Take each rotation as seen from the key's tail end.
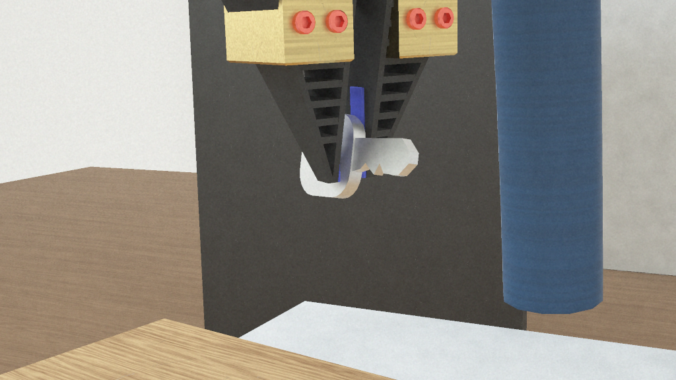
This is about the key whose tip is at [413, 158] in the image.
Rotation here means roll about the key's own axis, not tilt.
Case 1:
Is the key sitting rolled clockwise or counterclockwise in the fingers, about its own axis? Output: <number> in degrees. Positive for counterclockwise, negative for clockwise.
13
